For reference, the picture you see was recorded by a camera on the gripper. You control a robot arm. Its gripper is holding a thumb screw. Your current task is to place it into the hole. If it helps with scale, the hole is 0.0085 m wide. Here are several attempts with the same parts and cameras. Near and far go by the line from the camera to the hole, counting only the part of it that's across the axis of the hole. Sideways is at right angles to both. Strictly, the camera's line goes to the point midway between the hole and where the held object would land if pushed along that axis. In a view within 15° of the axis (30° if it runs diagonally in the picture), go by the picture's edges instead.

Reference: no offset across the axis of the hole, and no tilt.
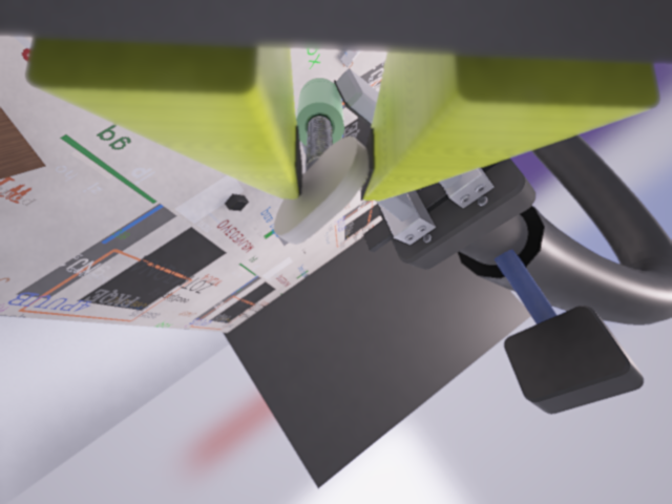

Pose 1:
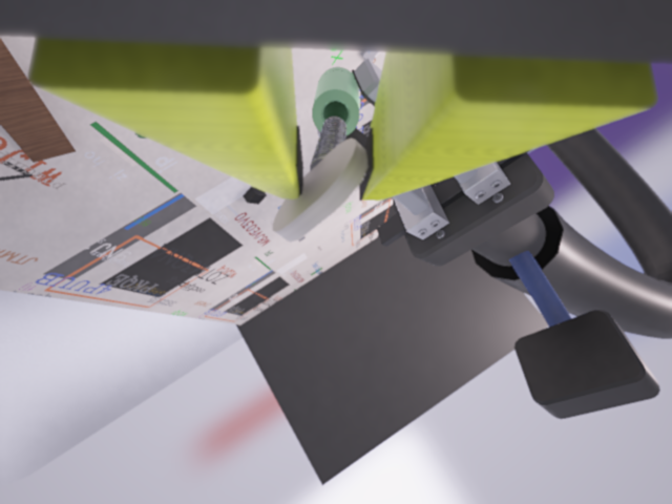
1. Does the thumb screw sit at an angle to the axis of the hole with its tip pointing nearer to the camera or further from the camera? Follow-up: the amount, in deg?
0 deg
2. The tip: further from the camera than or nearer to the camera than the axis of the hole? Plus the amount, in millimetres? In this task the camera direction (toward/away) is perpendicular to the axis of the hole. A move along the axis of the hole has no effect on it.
2.2 mm further

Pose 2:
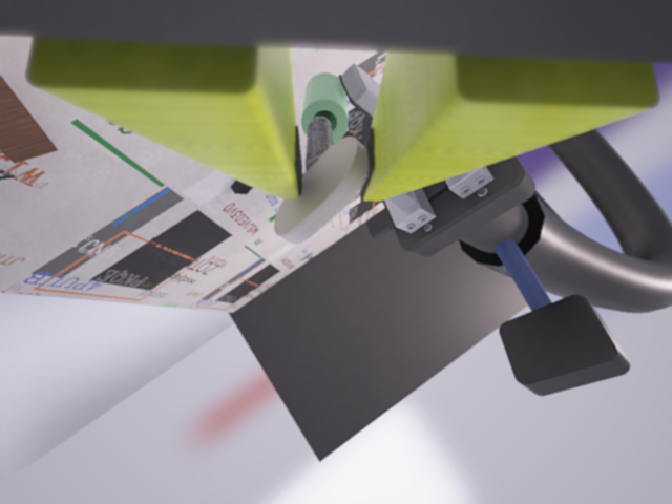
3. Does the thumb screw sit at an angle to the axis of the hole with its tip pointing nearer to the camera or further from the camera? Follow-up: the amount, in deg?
3 deg further
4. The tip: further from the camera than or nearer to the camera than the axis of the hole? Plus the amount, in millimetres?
1.3 mm nearer

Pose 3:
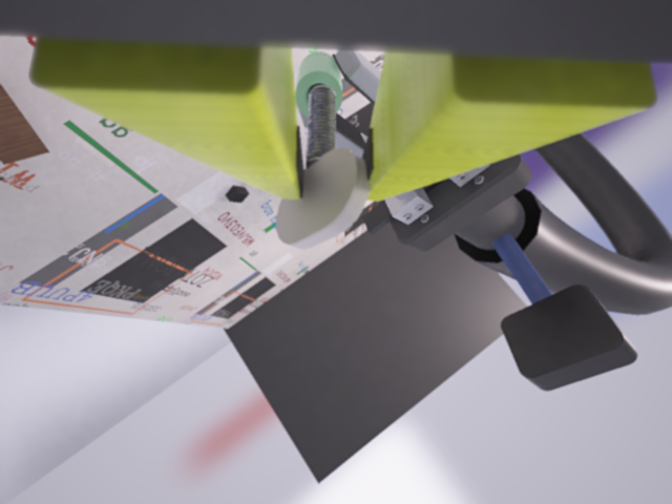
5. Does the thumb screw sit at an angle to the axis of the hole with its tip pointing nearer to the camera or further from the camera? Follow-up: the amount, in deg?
21 deg nearer
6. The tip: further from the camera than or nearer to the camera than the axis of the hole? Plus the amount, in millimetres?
5.0 mm nearer

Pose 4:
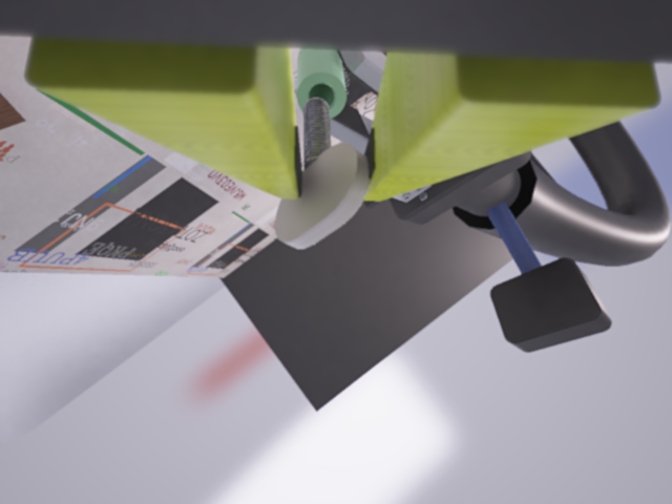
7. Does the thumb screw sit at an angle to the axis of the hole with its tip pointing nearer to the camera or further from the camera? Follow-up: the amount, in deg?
2 deg nearer
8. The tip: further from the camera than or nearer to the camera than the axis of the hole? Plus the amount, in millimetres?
0.3 mm nearer

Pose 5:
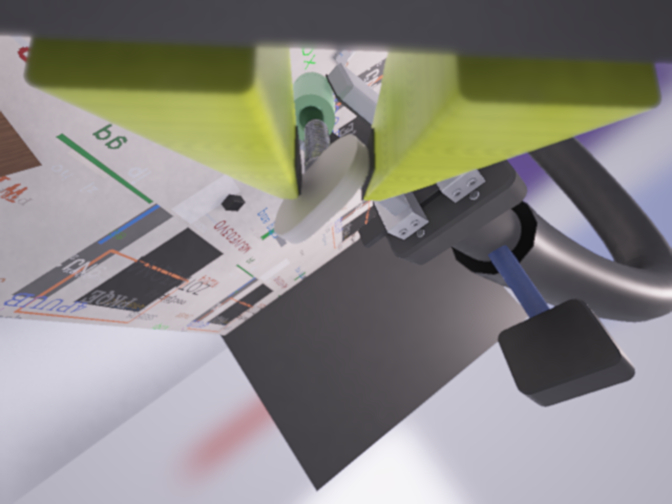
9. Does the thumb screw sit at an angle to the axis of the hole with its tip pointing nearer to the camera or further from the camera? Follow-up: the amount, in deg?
2 deg further
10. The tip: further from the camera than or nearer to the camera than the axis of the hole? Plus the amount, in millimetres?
2.1 mm further

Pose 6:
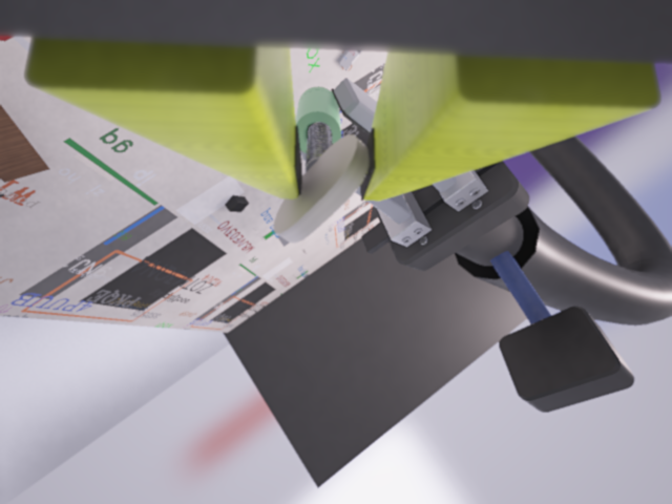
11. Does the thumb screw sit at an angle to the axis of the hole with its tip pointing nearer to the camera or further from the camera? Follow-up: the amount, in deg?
4 deg further
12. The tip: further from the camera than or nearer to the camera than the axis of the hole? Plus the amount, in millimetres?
1.9 mm nearer

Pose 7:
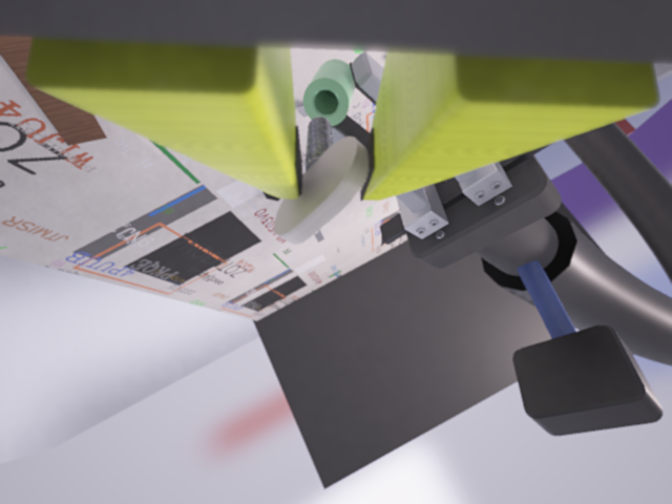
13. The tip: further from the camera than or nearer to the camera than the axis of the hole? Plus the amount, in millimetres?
3.6 mm further
